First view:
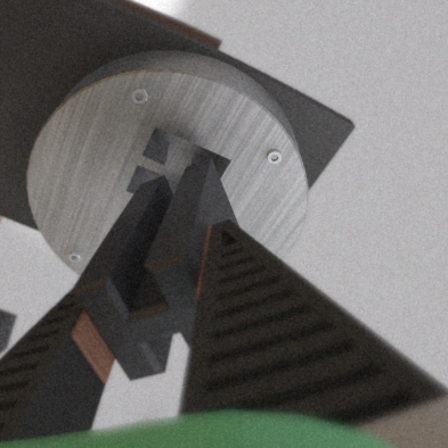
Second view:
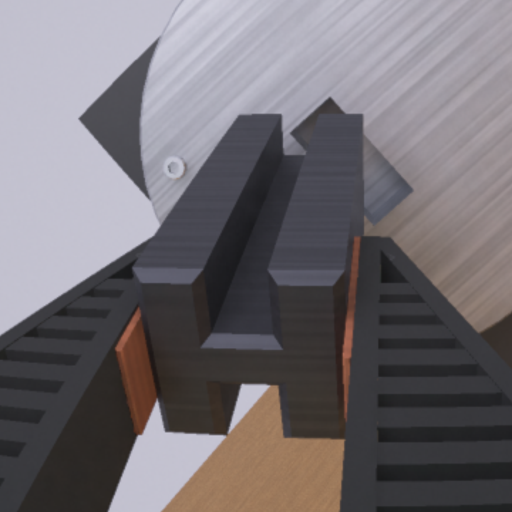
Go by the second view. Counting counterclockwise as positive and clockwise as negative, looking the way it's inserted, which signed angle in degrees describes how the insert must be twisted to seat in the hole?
41°
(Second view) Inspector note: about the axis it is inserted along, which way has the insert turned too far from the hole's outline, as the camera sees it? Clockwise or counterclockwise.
clockwise
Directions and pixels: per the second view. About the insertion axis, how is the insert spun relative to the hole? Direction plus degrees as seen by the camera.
CW 41°
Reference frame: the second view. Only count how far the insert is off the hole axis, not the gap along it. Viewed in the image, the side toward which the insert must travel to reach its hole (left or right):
Right
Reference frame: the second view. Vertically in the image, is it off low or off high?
High
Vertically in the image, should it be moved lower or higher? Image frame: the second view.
Lower
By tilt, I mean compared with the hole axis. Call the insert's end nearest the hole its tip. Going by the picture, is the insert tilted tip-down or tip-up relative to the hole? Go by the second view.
tip-up
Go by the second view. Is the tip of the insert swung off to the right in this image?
Yes.
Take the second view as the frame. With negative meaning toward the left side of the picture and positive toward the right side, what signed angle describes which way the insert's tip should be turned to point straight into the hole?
-3°
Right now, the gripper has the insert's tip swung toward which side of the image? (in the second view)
Right
